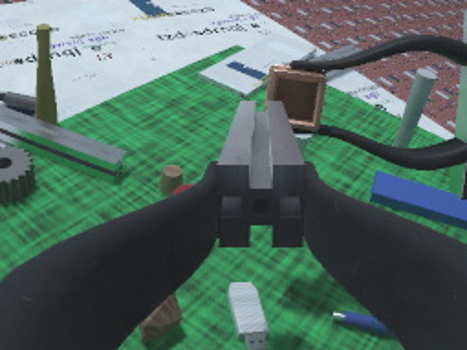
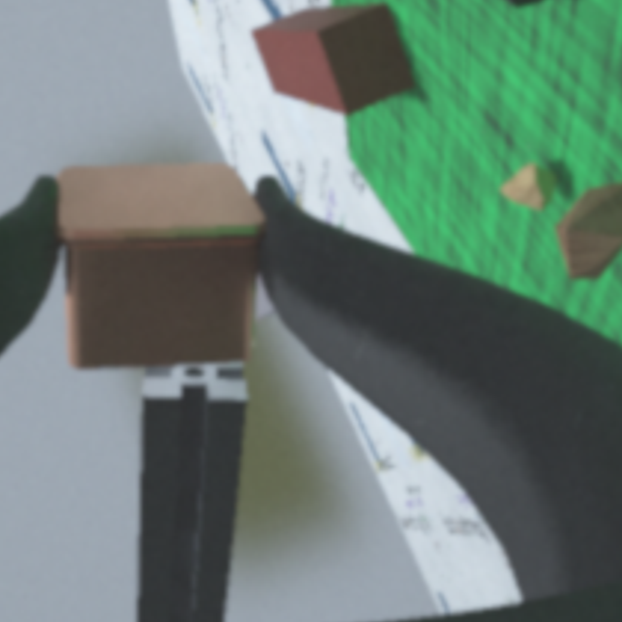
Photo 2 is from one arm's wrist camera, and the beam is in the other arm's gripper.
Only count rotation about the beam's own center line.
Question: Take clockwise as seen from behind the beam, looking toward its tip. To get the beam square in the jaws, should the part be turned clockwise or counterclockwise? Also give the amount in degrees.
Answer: 0.0 degrees
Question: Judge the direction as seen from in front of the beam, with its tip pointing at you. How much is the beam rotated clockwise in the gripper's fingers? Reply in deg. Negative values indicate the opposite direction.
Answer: 0.0
